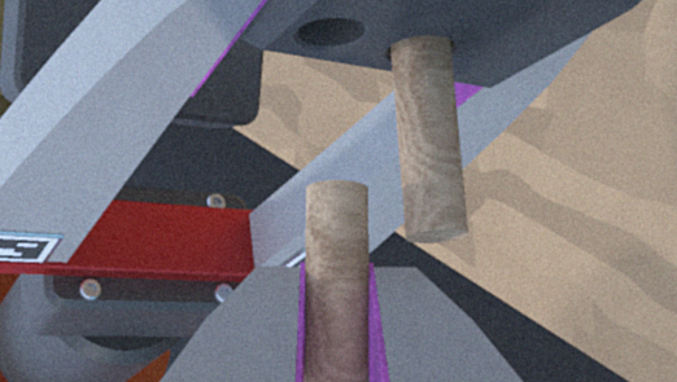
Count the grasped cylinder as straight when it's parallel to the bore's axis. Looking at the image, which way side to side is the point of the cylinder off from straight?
Right
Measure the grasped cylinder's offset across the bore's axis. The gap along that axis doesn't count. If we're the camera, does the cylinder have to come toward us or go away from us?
toward us
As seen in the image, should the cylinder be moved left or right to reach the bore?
Right
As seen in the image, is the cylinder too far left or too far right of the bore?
Too far left
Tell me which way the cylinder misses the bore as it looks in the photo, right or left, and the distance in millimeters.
Left, 1 millimeter
